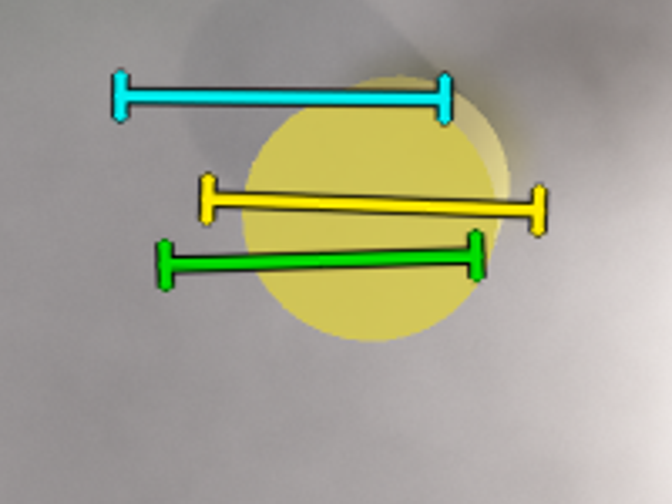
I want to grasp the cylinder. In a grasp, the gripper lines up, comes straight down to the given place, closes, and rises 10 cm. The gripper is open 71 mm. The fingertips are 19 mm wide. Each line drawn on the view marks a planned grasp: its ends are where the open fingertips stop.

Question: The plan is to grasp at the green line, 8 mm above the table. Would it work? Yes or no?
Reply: No
